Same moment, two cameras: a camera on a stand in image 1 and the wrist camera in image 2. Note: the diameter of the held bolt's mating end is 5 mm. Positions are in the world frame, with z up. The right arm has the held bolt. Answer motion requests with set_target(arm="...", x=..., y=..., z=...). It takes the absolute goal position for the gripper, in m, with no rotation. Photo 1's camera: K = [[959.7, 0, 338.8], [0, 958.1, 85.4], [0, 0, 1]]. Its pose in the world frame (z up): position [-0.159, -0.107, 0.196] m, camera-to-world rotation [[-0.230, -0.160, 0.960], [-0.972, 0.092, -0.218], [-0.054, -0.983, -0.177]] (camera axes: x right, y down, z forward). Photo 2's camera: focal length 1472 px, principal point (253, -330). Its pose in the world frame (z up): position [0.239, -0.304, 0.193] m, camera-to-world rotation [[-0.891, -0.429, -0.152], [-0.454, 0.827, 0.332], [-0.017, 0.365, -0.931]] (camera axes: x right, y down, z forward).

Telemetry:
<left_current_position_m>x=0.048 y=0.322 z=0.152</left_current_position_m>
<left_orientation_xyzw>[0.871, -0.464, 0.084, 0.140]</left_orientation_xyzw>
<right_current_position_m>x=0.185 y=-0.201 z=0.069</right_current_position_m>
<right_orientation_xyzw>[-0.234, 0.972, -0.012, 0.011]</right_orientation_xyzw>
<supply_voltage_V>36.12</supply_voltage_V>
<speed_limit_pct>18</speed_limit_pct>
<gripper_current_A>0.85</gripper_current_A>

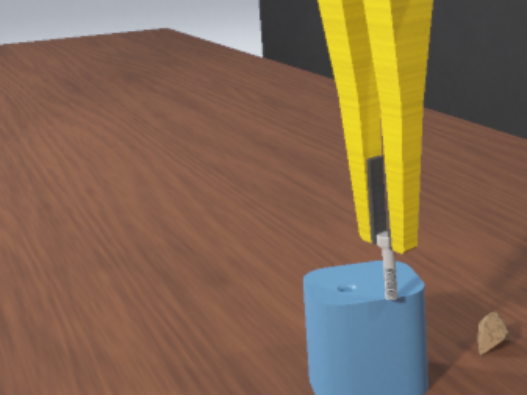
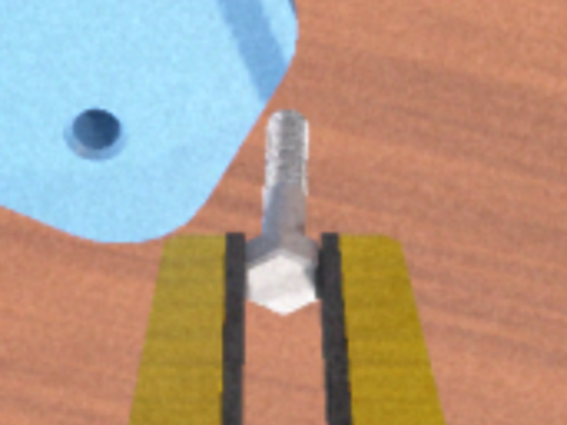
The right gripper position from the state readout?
x=0.185 y=-0.201 z=0.069
